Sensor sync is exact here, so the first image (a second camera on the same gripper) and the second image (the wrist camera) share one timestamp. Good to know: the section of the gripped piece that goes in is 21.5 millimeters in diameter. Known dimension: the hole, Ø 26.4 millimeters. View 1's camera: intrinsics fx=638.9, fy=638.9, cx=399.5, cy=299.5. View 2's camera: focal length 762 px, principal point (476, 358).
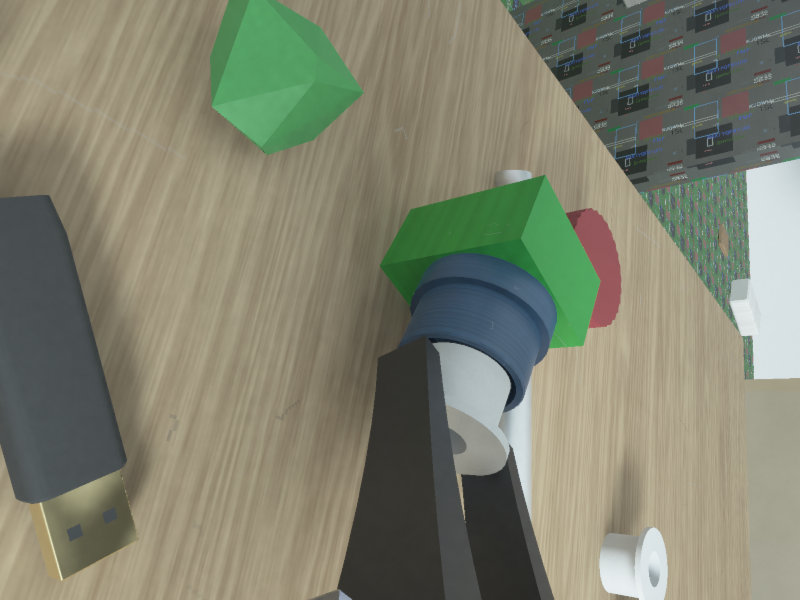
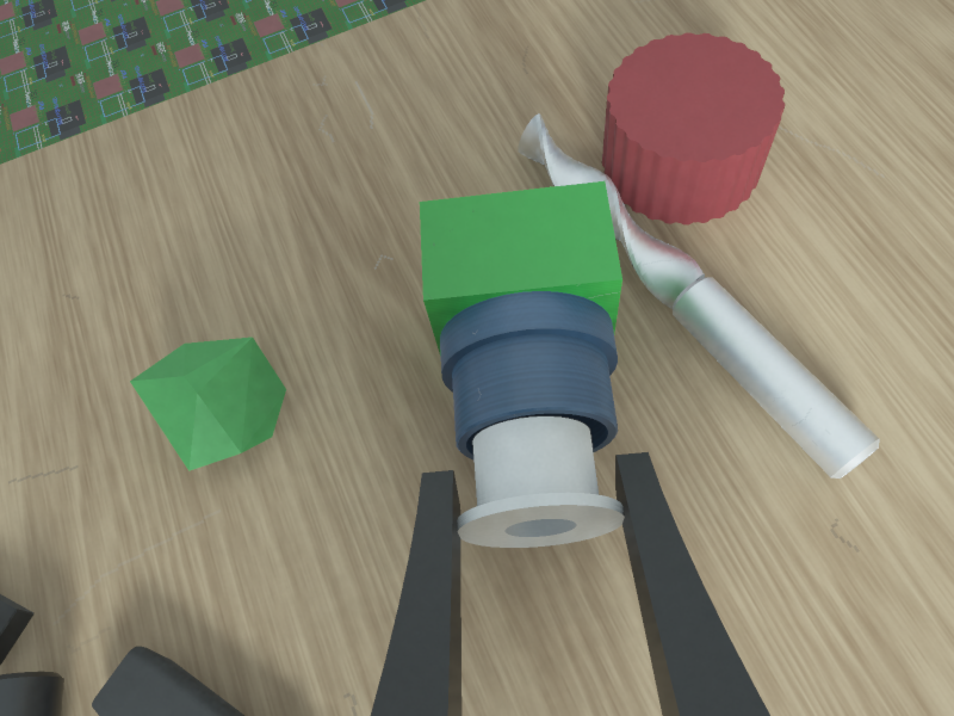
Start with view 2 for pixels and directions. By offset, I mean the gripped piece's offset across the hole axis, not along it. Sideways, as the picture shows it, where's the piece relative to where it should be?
Too far left

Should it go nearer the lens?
No
